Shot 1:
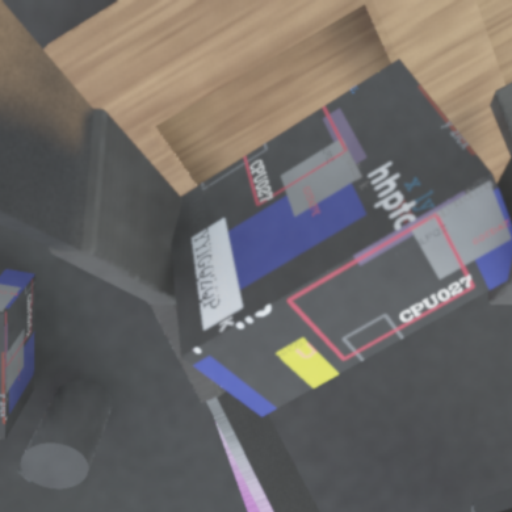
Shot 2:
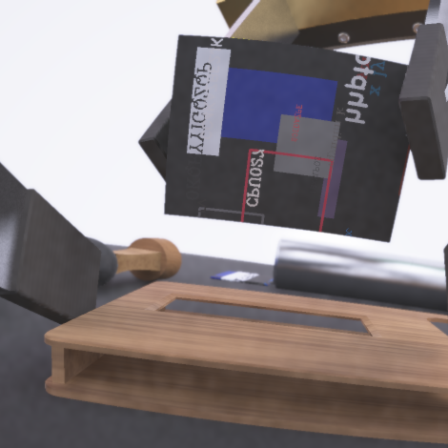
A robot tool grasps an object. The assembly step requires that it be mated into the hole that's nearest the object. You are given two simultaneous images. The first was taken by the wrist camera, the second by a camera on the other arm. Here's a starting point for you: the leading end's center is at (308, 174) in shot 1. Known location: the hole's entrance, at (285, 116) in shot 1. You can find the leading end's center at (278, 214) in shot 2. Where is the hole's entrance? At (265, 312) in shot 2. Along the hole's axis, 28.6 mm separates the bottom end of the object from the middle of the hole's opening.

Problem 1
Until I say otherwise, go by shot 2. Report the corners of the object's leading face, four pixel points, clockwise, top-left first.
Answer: (183, 192), (375, 217), (390, 243), (163, 214)
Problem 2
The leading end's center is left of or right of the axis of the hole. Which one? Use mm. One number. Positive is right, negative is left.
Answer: 0
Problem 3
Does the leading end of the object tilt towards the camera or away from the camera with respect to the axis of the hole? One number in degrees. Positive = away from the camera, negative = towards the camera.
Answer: 17
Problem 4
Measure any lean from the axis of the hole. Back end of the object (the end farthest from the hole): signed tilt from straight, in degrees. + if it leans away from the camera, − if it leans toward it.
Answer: -17°
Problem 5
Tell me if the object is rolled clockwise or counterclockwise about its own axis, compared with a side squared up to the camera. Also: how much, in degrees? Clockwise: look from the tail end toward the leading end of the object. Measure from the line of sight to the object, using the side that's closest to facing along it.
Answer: 0°
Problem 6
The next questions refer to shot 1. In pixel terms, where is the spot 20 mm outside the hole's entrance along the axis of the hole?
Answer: (286, 135)
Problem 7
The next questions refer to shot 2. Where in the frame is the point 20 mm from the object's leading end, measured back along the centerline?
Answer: (288, 141)
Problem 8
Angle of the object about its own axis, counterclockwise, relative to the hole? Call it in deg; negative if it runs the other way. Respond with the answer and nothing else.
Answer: 2
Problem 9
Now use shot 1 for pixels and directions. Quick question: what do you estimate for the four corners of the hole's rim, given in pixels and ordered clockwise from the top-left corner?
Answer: (154, 127), (365, 4), (411, 106), (216, 214)
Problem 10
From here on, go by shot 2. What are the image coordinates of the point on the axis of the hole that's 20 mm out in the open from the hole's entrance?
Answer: (273, 244)
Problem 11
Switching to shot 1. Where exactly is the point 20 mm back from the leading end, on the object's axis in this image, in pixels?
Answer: (329, 227)
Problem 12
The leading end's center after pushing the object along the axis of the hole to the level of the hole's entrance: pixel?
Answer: (303, 141)
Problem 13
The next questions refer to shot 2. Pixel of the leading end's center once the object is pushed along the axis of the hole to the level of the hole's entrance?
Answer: (266, 317)
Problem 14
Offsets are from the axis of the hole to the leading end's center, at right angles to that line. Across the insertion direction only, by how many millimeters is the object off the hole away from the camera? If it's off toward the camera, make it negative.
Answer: -8 mm
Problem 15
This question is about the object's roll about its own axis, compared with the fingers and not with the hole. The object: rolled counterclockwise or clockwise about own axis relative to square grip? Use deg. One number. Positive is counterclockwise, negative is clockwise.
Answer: 26
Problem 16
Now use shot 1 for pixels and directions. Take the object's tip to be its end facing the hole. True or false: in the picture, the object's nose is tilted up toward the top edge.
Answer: True
